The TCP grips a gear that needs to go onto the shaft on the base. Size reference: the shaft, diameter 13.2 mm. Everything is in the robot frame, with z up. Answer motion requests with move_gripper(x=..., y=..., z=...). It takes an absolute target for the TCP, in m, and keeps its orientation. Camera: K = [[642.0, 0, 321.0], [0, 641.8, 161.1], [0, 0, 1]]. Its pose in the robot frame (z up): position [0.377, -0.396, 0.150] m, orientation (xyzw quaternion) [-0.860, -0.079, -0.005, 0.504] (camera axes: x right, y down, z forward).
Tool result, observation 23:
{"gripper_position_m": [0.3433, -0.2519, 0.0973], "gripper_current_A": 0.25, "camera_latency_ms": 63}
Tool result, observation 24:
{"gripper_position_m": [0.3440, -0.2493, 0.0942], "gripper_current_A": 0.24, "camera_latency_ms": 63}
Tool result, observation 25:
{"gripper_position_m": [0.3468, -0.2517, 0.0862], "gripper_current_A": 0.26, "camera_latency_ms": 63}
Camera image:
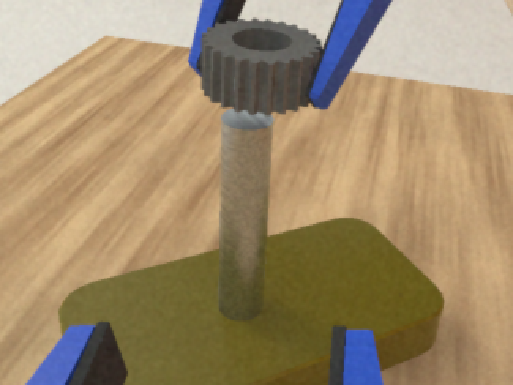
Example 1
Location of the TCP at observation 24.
[0.3440, -0.2493, 0.0942]

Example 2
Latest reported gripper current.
0.26 A

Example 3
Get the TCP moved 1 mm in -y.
move_gripper(x=0.3468, y=-0.2527, z=0.0862)
